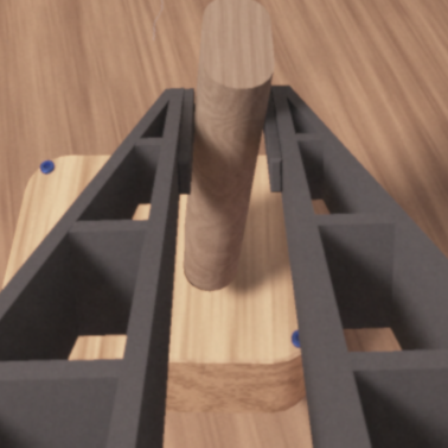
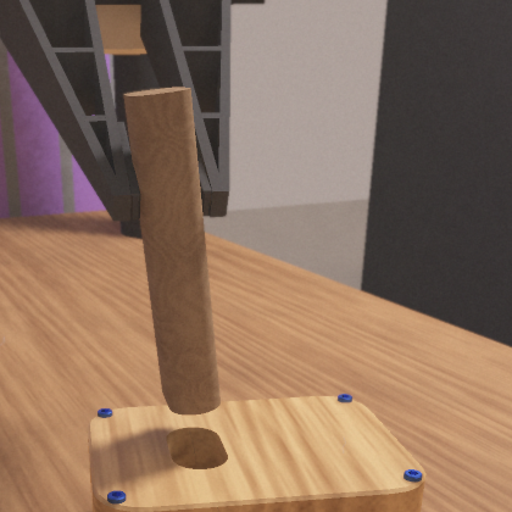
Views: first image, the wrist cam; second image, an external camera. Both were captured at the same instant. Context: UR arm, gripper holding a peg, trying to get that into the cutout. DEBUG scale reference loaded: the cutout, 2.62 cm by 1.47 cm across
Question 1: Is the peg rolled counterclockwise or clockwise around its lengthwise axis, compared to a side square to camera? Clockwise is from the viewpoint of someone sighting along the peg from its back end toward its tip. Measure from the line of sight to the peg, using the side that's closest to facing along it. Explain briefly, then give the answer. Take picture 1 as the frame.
Across its tip, its midline runs from x=184, y=243 to x=237, y=245
Square to the camera, that would run from x=184, y=240 to x=236, y=248
So it's rolled about 7° counterclockwise
So: Counterclockwise

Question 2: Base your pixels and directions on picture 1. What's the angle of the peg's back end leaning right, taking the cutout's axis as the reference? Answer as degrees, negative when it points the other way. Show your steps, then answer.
Tip at x=210, y=244
50 mm back along its center line: x=226, y=121
If it were straight, that would be at x=202, y=122
The difference has a component of 24.5 px right
At about 4.63 px/mm, that's 24.5 / 4.63 = 5.3 mm
Its back end leans asin(5.3 / 50) = 6° that way, so its tip points left
So: 6

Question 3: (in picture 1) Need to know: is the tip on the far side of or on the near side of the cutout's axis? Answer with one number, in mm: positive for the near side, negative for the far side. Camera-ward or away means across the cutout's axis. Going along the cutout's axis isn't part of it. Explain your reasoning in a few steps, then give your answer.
Picture 1: tip at x=210, y=244, cutout at x=211, y=245
Picture 2: tip at x=190, y=396, cutout at x=196, y=447
Let g be the gap along the axis, d the offset away from picture 1's camera, and s the offset to the right in picture 1
s ≈ -0.1 mm
In picture 1 it looks 0.4 mm out along the axis: 0.5 g + 0.86 d = 0.4
In picture 2 it looks 13.7 mm out along the axis: 0.9 g - 0.42 d - 0.11 s = 13.7
Solving: g = 12.1 mm, d = -6.6 mm
So: 6.6

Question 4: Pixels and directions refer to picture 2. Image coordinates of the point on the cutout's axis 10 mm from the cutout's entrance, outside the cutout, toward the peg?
x=196, y=412

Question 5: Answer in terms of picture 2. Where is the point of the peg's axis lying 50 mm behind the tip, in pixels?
x=169, y=205

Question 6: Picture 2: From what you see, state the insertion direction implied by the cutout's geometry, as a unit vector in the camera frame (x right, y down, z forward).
[0.01, 0.91, 0.42]

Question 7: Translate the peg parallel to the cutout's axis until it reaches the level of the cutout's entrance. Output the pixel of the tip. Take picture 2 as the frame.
x=190, y=437

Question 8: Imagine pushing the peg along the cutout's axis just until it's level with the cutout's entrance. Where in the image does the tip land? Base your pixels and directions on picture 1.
x=212, y=268

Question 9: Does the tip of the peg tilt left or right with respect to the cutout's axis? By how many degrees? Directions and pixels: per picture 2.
Right, 6°
